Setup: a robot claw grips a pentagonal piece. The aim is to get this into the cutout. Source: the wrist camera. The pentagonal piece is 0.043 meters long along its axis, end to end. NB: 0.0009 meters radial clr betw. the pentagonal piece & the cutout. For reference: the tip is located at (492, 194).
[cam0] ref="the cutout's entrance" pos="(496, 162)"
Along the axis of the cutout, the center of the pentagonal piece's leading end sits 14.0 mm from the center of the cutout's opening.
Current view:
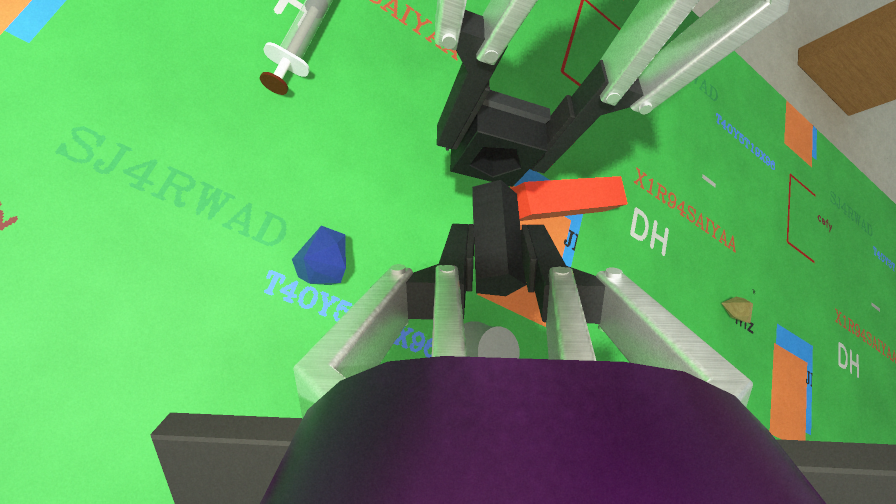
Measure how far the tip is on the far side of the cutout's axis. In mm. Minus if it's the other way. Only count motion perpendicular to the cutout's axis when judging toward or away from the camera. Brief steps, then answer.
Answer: Tip at (492, 194), cutout at (496, 162)
Gap along the axis ≈ 14.0 mm
Pushed straight in, it lands at (492, 167)
Its miss has a component of 5.7 px farther from the camera
Scale that way ≈ 1.33 px/mm
Offset = 5.7 / 1.33 = 4.3 mm
=> 4.3

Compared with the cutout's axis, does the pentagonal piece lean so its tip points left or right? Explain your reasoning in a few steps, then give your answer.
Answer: Tip at (492, 194)
30 mm back along its center line: (496, 255)
If it were straight, that would be at (492, 258)
The difference has a component of 4.1 px right
At about 2.51 px/mm, that's 4.1 / 2.51 = 1.6 mm
Its tail end leans asin(1.6 / 30) = 3° that way, so its tip points left
=> left

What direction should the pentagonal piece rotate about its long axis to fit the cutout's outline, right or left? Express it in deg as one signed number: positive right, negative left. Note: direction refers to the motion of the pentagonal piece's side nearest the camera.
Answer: 24

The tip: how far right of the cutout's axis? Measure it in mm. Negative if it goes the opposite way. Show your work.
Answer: Tip at (492, 194), cutout at (496, 162)
Gap along the axis ≈ 14.0 mm
Pushed straight in, it lands at (492, 167)
Its miss has a component of 4.5 px left
Scale that way ≈ 2.28 px/mm
Offset = 4.5 / 2.28 = 2.0 mm
=> -2.0

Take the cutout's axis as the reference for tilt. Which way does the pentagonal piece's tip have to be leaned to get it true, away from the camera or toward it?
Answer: Toward

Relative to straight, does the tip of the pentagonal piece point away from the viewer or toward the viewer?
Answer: away

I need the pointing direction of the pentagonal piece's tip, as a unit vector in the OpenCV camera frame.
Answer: [0.00, -0.86, 0.50]

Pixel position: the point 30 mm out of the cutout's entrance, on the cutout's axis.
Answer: (497, 222)

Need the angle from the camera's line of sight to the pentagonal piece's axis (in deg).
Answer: 53
